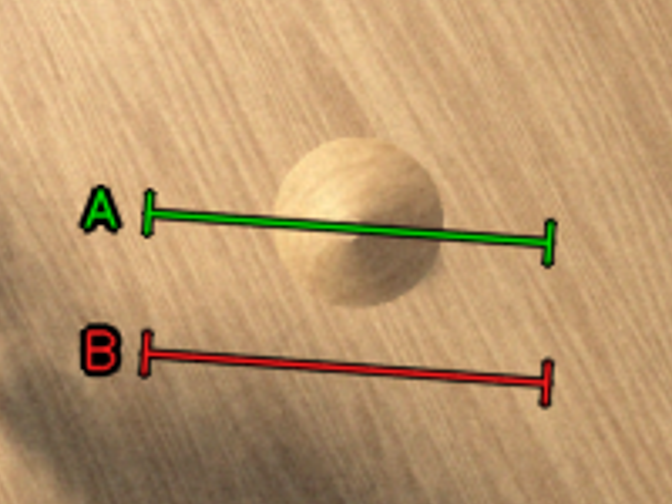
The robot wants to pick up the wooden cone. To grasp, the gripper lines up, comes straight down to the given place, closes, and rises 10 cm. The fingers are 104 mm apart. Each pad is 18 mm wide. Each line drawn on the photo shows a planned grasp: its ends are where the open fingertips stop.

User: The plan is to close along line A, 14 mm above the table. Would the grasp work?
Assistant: No.
